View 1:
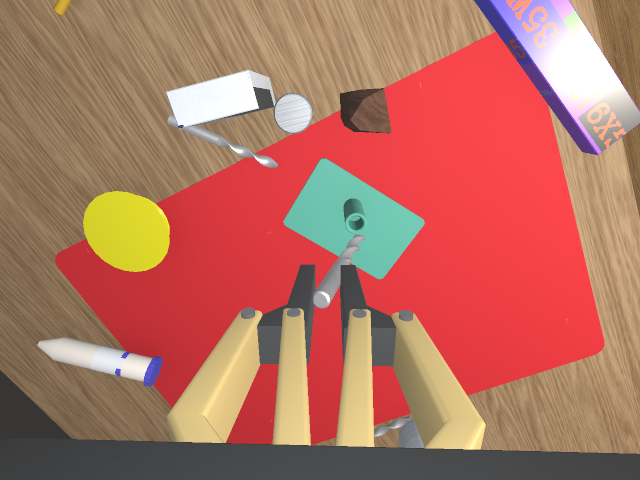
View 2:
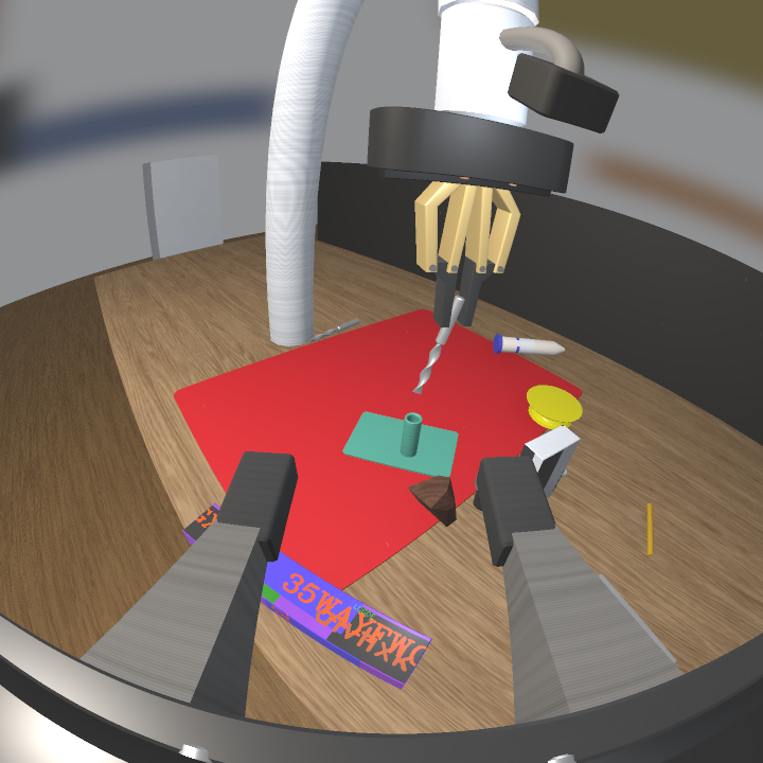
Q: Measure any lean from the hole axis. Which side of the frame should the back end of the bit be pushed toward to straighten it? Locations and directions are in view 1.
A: Right

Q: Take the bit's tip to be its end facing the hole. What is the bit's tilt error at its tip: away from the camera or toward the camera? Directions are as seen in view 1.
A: The tip is off by 6.3° away from the camera.

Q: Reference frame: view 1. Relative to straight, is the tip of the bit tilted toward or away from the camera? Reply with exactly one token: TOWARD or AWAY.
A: AWAY
